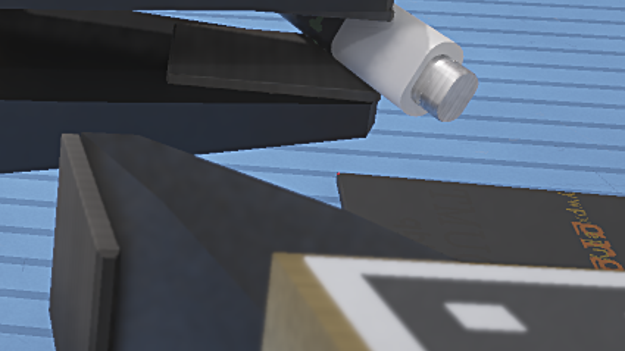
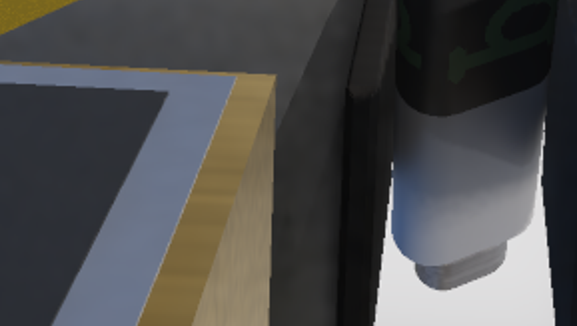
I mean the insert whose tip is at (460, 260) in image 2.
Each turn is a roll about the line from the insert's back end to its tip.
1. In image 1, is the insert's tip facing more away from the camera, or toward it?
Toward
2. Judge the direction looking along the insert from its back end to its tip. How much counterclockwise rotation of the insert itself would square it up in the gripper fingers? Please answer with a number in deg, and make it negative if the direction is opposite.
-28
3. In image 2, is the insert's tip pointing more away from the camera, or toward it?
Away
